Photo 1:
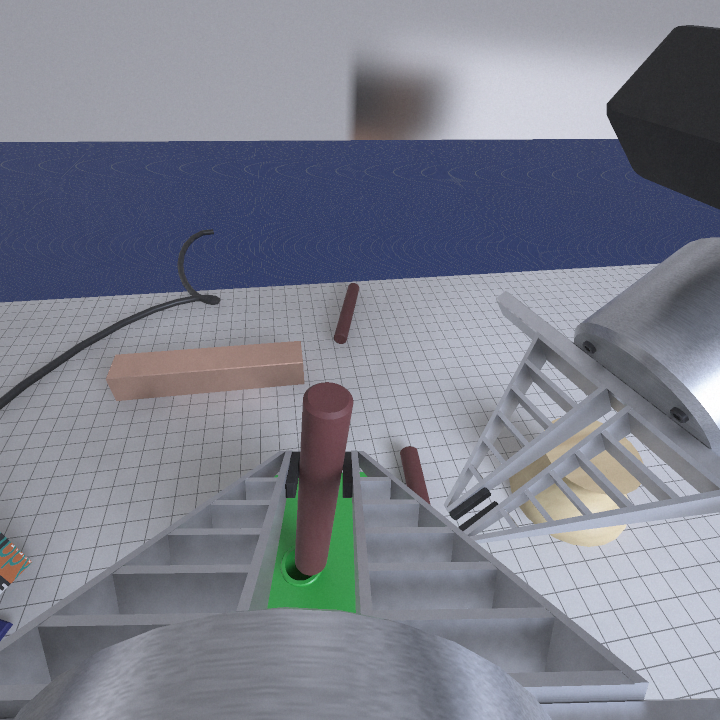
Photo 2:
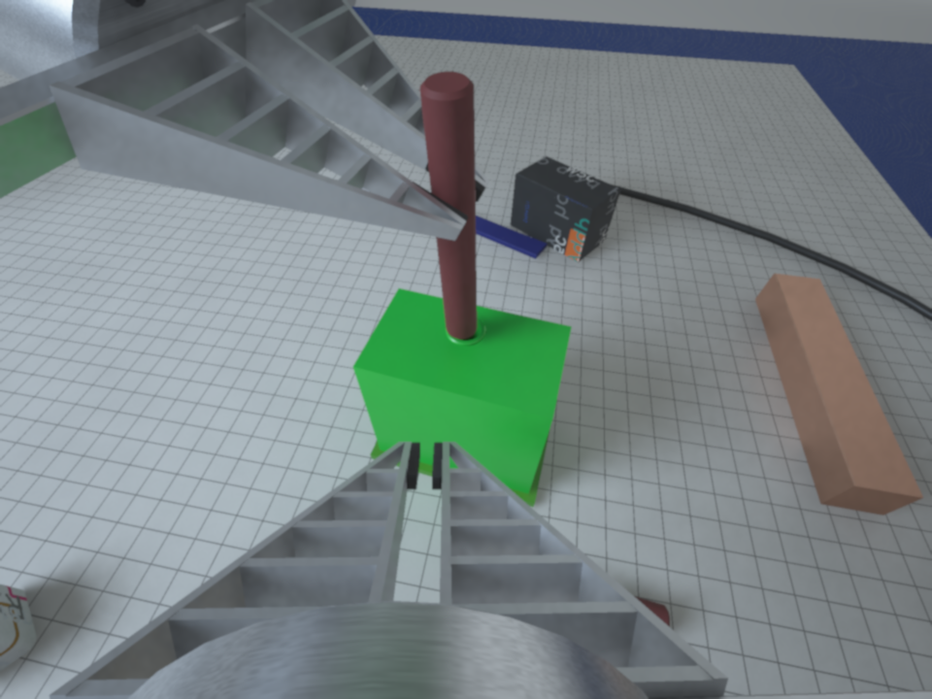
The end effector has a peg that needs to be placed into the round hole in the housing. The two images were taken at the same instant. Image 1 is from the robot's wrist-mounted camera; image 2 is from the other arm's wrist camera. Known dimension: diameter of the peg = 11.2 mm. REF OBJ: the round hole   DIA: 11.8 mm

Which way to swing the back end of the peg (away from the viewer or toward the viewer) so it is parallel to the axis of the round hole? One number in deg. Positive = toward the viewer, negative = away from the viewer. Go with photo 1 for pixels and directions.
-1
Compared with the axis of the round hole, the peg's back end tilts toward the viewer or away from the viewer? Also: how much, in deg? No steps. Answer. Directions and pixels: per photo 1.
1° toward
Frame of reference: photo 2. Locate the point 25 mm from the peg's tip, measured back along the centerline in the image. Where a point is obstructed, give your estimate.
[458, 279]
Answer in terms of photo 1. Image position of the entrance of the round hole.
[301, 563]
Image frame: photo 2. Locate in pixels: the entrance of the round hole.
[465, 328]
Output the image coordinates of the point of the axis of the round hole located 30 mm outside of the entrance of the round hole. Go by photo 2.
[466, 265]
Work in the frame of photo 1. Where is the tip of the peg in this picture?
[310, 559]
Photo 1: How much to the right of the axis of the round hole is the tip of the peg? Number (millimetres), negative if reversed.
3.3
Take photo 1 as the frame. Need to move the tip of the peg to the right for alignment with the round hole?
no
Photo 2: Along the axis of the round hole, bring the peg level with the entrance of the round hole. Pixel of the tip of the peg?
[461, 334]
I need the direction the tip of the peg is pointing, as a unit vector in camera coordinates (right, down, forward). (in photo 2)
[0.03, 0.57, 0.82]
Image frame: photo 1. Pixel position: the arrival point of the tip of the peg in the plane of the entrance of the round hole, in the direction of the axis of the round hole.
[311, 564]
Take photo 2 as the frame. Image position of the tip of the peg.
[461, 328]
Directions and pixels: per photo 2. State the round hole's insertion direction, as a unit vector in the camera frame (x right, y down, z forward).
[-0.01, 0.63, 0.78]
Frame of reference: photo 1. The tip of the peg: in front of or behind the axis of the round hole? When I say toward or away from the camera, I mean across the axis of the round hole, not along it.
in front
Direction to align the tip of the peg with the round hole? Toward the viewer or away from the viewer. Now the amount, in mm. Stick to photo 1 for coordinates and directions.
1.0 mm away
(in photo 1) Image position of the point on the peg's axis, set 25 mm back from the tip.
[314, 524]
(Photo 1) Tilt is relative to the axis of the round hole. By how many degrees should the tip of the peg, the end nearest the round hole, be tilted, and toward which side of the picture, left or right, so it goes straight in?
5° to the right
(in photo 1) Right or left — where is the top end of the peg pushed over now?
It is pushed over to the right.
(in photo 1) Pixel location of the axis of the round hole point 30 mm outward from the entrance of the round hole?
[296, 520]
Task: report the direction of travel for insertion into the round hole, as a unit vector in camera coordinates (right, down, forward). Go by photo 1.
[-0.04, 0.75, 0.66]
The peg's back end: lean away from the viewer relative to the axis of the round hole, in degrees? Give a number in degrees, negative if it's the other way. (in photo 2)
-4
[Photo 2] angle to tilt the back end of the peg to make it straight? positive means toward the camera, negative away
-4°
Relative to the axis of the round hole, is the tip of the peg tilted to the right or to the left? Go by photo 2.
right
